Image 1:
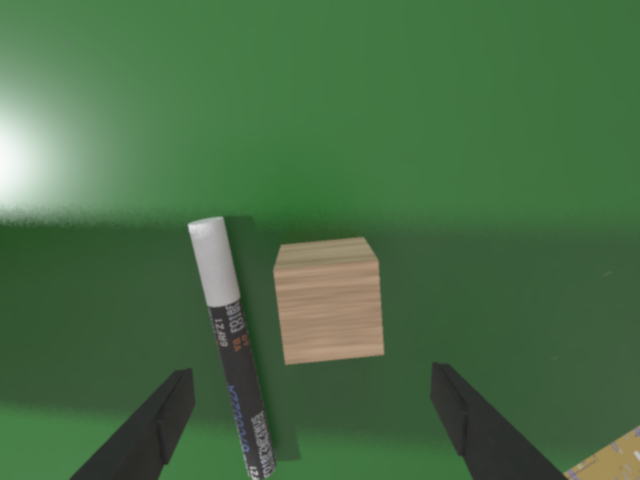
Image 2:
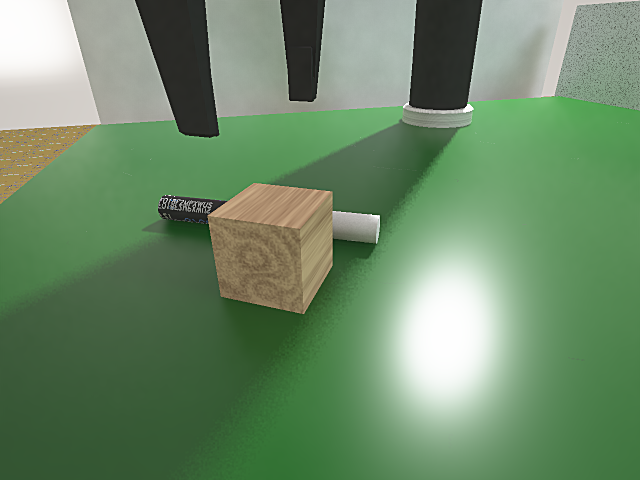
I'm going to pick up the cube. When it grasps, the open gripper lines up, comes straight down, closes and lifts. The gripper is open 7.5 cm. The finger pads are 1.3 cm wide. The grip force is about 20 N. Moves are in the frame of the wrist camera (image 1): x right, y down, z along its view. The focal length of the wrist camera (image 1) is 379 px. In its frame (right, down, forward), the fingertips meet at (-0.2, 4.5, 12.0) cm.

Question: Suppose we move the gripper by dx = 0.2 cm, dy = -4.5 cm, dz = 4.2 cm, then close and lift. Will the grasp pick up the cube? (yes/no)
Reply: no

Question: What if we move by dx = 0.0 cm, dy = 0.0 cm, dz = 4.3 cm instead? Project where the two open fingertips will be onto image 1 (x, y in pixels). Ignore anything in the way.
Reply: (227, 346) and (401, 343)
